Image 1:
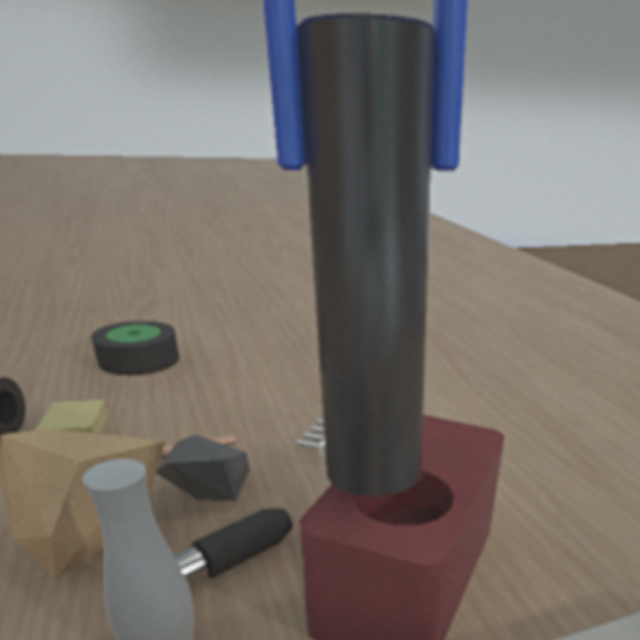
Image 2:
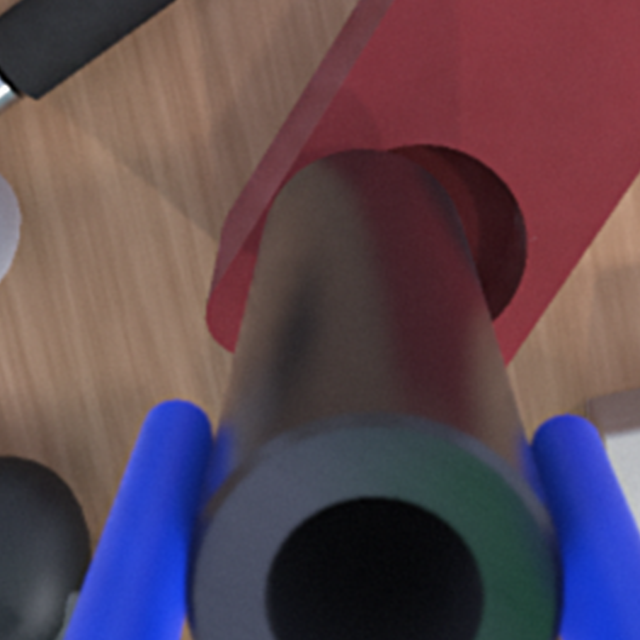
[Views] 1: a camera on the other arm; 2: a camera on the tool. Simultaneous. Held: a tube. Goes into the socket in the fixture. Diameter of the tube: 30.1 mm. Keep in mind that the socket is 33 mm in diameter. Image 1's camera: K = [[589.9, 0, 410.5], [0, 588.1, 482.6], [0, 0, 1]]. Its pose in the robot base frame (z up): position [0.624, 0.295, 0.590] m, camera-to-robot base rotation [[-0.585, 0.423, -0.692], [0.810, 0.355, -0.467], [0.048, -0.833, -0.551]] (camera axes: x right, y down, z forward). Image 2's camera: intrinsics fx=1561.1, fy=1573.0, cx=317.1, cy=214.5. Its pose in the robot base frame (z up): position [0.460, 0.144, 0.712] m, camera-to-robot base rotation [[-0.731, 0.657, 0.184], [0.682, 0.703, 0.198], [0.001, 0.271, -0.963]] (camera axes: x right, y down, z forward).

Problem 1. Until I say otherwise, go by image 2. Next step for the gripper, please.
Tilt the tube's tail end 3 deg away from the camera, pivoting on its leading end. Shift the tube 8.6 mm right and 4.0 mm away from the camera. Then guide it straight in.
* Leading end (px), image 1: x=374, y=470
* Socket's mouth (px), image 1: x=403, y=494
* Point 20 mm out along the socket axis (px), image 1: x=405, y=440
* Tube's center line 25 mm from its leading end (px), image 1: x=373, y=396
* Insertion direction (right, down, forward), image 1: [-0.05, 0.83, 0.55]
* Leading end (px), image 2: x=363, y=249
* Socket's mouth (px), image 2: x=420, y=249
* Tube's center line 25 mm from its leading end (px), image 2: x=364, y=295
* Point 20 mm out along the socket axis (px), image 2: x=429, y=290
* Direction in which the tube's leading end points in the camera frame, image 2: [0.02, -0.22, 0.98]
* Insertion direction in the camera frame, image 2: [0.00, -0.27, 0.96]
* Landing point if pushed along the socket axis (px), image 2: x=361, y=233
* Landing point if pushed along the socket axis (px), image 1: x=373, y=492
